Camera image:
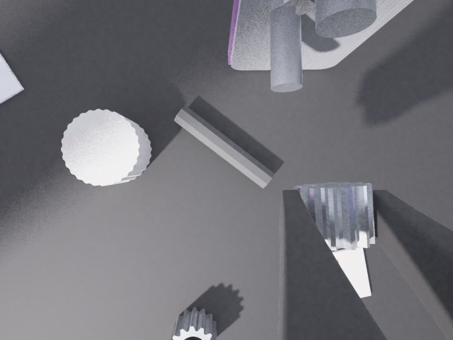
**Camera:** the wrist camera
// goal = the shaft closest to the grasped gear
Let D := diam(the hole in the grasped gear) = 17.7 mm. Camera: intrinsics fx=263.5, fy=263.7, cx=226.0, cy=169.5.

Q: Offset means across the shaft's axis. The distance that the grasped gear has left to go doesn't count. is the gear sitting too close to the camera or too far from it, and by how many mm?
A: too close to the camera, 4.0 mm
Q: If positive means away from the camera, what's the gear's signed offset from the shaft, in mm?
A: -4.0 mm
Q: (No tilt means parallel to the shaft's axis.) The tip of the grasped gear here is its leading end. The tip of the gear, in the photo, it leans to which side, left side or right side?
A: left
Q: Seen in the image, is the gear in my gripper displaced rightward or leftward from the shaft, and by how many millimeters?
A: Rightward, 17.3 mm
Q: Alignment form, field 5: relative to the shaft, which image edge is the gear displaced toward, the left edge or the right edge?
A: Right edge
